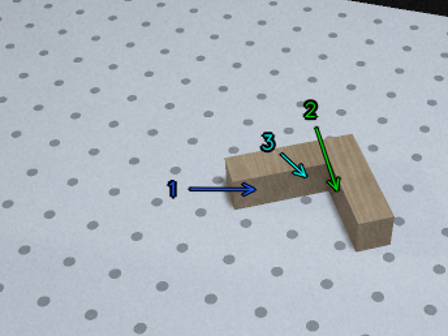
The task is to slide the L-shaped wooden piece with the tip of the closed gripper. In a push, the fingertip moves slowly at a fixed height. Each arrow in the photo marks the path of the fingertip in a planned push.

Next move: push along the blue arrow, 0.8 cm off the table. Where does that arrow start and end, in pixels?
From [190, 189] to [253, 189]

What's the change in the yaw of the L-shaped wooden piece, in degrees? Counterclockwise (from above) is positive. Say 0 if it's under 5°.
0
